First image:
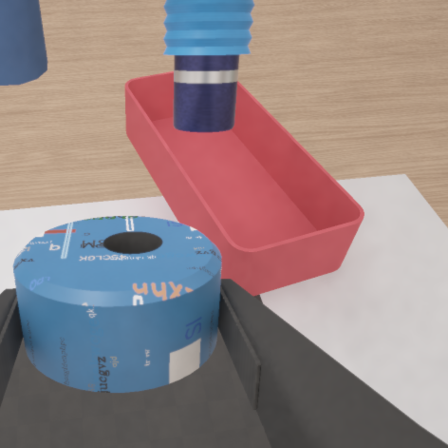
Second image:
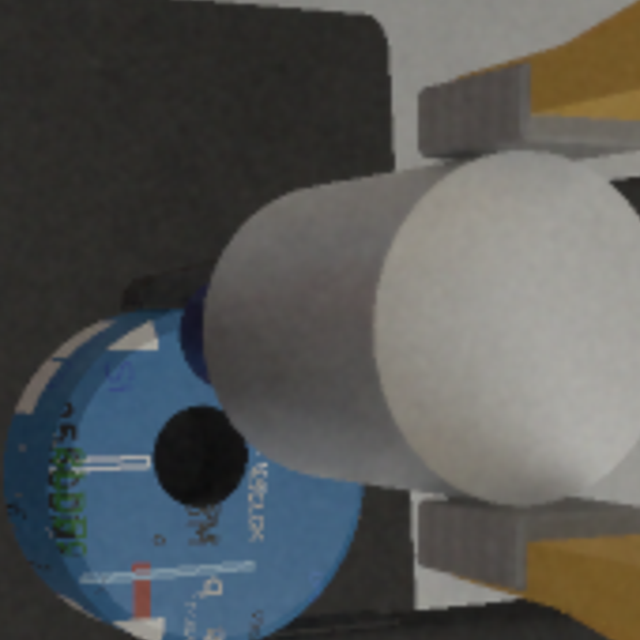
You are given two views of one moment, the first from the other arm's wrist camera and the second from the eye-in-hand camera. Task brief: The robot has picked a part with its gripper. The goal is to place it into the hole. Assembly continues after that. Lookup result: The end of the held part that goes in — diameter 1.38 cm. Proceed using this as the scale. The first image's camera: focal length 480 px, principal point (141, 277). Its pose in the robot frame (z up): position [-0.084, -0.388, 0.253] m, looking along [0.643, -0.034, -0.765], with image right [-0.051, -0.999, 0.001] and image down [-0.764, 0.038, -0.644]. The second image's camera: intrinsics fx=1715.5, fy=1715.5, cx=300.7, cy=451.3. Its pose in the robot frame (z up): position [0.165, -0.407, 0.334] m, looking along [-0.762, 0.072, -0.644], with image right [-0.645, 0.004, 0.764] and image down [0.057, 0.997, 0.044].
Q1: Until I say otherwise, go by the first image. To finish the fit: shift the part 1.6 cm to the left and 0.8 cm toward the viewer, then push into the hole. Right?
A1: Yes. It's already straight, so go ahead.
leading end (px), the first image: (203, 127)
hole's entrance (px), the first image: (132, 242)
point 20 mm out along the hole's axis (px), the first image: (130, 156)
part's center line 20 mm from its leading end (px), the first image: (207, 27)
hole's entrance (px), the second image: (201, 456)
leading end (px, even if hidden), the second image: (229, 333)
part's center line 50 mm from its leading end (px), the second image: (441, 330)
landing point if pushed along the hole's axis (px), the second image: (155, 333)
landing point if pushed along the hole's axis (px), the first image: (199, 229)
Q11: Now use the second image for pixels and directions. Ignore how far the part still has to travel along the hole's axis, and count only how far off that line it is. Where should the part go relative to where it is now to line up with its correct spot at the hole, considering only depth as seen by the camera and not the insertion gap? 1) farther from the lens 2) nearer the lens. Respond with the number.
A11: 1
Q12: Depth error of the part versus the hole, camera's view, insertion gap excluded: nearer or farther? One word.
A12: nearer
